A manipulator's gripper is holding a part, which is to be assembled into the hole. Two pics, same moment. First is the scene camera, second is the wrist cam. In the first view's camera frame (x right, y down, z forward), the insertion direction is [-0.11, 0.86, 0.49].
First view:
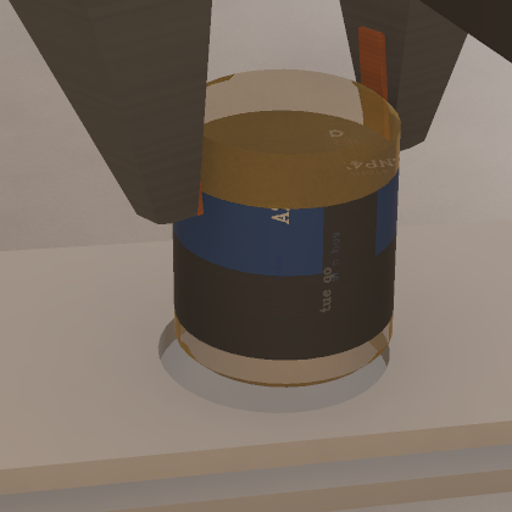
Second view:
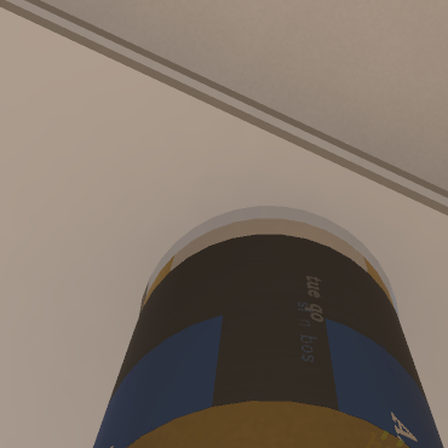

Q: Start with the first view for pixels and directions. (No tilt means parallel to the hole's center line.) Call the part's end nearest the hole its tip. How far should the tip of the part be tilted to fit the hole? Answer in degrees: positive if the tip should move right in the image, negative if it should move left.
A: -2°
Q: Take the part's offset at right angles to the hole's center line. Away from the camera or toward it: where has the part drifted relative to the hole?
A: Toward it
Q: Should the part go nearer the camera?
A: No
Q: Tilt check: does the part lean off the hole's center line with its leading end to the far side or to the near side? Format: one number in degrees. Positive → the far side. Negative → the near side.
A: -1
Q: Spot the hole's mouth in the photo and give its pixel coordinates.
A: (275, 348)
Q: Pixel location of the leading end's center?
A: (284, 335)
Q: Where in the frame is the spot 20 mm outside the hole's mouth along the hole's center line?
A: (278, 254)
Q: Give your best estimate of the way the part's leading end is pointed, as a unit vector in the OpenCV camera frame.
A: [-0.08, 0.87, 0.48]
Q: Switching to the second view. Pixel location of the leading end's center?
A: (268, 332)
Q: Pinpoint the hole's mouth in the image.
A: (268, 332)
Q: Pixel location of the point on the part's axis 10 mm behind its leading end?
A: (268, 381)
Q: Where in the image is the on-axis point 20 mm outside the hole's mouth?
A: (267, 430)
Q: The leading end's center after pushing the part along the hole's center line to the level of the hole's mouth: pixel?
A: (268, 317)
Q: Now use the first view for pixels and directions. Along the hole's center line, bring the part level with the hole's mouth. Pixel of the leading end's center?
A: (283, 354)
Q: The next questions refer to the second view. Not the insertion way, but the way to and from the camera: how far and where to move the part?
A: 2.6 mm farther from the camera
